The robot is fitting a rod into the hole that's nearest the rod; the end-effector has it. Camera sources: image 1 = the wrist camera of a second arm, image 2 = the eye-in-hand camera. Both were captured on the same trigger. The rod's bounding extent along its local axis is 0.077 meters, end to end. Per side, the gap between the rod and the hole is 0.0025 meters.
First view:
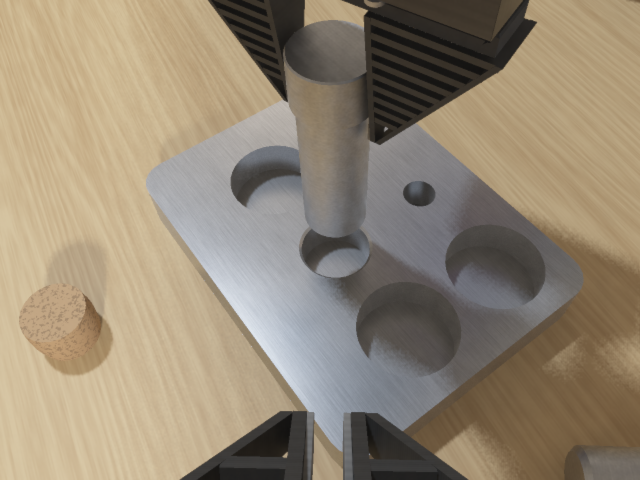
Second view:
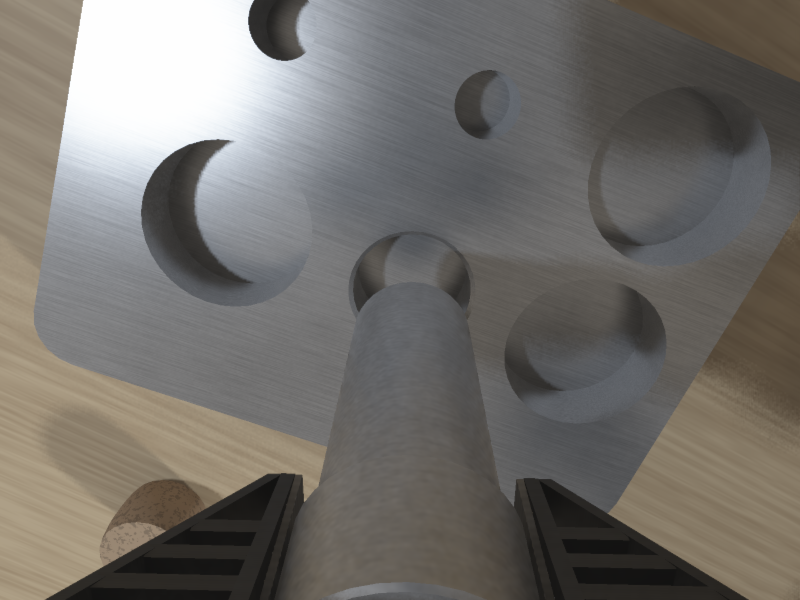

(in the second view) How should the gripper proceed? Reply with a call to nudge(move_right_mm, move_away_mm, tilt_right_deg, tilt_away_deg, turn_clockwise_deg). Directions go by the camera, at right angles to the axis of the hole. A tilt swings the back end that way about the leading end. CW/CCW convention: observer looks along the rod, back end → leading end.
nudge(-0.1, -0.1, 0, 0, 0)
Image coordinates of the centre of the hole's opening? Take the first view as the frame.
(335, 246)
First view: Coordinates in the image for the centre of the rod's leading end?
(335, 214)
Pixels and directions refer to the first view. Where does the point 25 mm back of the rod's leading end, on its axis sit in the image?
(334, 172)
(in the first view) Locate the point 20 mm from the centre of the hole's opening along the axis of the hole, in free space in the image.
(335, 218)
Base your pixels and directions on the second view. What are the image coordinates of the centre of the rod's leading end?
(411, 331)
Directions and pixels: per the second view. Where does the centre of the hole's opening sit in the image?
(411, 293)
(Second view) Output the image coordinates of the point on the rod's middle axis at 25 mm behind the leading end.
(410, 395)
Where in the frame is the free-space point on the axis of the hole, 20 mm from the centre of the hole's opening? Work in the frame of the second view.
(411, 327)
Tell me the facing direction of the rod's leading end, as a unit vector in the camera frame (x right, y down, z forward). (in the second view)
[0.02, -0.37, 0.93]
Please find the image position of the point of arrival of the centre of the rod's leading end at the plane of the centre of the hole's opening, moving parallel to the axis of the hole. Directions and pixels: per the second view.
(412, 293)
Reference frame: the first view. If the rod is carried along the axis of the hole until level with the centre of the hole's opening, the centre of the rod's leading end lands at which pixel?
(335, 246)
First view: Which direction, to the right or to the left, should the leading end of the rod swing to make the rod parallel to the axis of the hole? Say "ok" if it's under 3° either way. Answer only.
ok
